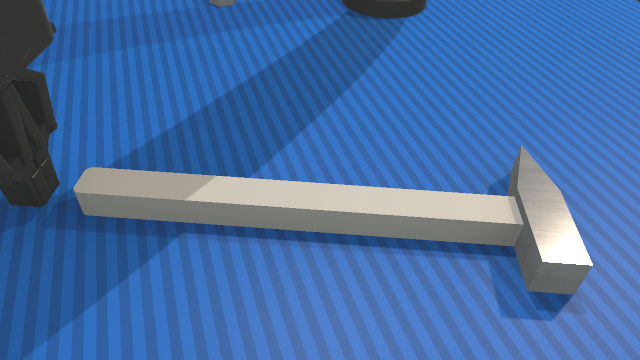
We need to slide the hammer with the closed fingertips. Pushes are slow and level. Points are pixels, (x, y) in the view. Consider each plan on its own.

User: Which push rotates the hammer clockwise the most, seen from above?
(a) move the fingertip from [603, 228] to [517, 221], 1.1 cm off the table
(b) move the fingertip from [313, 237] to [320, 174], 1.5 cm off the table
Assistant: (b)

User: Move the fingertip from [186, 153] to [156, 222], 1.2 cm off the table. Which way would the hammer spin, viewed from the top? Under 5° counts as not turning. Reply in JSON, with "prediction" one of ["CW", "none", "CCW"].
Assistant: {"prediction": "CCW"}

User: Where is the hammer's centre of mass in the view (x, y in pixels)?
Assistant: [501, 220]

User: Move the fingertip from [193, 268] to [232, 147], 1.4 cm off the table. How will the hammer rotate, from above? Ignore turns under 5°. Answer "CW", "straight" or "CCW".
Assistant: CW

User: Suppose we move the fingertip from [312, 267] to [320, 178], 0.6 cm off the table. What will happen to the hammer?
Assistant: It slides, and turns clockwise by about 25° (seen from above).
